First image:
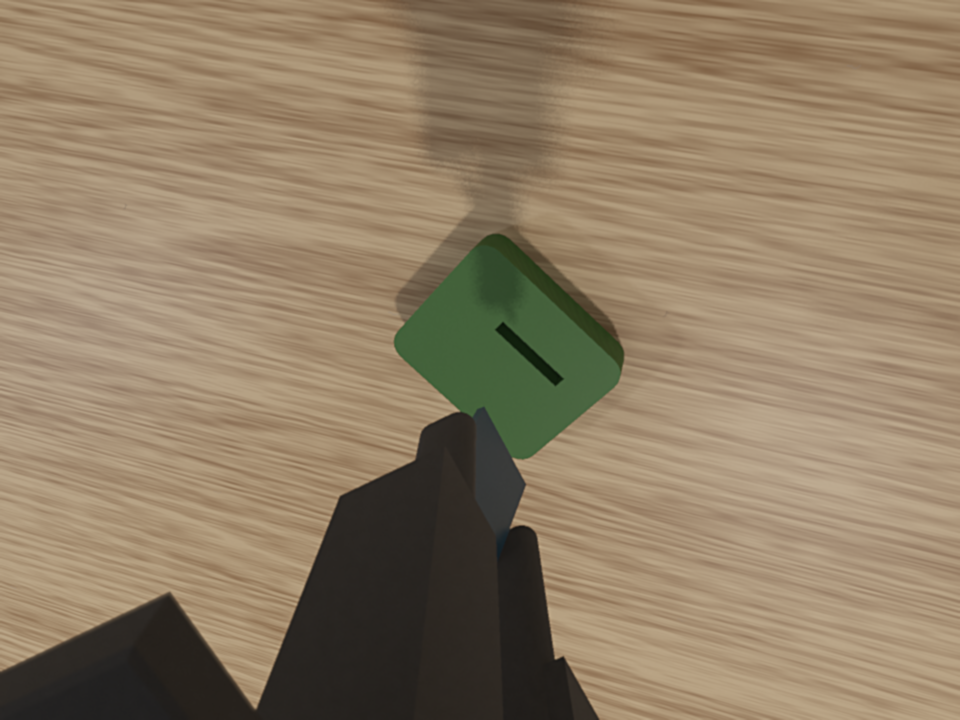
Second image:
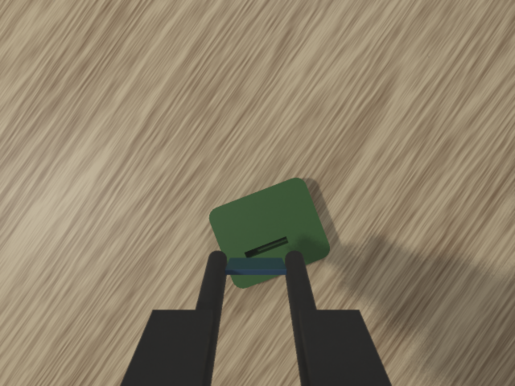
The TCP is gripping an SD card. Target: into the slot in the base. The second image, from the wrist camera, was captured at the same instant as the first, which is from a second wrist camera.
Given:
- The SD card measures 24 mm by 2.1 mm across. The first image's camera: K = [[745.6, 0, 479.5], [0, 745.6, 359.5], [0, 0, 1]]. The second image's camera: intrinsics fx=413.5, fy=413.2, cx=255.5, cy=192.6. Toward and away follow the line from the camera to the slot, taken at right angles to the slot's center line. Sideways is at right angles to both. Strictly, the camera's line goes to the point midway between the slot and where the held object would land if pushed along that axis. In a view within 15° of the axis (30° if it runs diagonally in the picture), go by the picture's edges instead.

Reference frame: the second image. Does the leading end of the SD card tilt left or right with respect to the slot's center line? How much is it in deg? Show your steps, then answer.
Leading end at [255, 259]
30 mm back along its center line: [255, 271]
If it were straight, that would be at [255, 271]
The difference has a component of 0.0 px left
At about 2.55 px/mm, that's 0.0 / 2.55 = 0.0 mm
Its back end leans asin(0.0 / 30) = 0° that way
Final answer: 0°

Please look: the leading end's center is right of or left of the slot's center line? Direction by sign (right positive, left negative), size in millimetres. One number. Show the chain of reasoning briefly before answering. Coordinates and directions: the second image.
Leading end at [255, 259], slot at [266, 247]
Gap along the axis ≈ 46.5 mm
Pushed straight in, it lands at [255, 247]
Its miss has a component of 10.5 px left
Scale that way ≈ 1.73 px/mm
Offset = 10.5 / 1.73 = 6.1 mm
Final answer: -6.1

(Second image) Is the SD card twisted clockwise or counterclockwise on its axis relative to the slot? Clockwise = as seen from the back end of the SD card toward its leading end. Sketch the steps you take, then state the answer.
Across its leading end, its midline runs from [230, 259] to [281, 259]
Matched to the slot, that would run from [231, 269] to [280, 250]
So it's rolled about 21° clockwise
Final answer: Clockwise
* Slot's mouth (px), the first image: [529, 354]
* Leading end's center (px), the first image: [502, 446]
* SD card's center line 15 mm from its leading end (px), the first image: [487, 478]
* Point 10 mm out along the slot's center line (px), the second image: [266, 249]
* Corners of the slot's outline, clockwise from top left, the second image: [244, 252], [286, 236], [288, 242], [246, 259]
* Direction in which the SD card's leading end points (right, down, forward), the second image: [0.00, 0.01, 1.00]
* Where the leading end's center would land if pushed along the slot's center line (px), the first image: [537, 371]

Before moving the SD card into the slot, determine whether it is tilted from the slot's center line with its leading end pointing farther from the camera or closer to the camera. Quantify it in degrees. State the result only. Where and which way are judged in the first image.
0°
